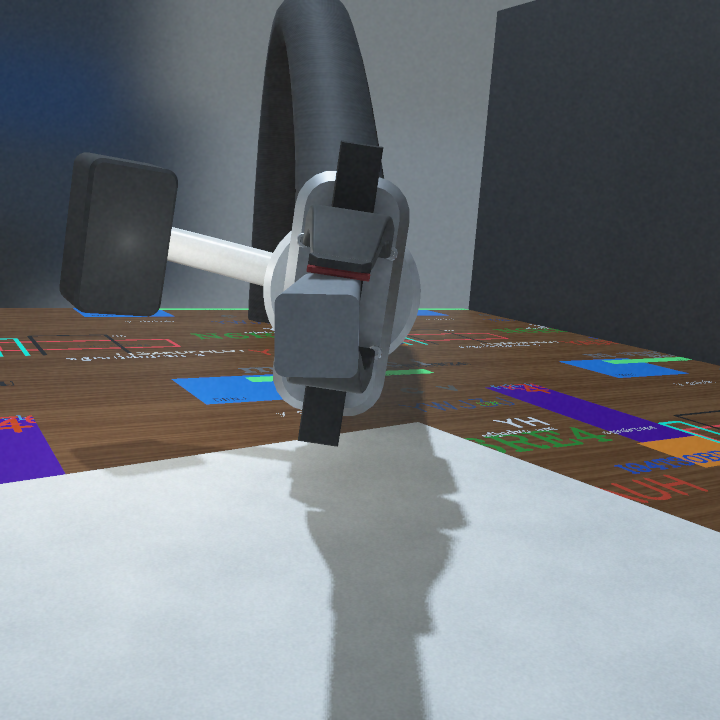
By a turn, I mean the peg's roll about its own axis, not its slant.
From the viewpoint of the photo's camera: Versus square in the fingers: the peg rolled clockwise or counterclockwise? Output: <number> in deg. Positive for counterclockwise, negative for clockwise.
7
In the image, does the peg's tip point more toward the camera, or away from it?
Toward
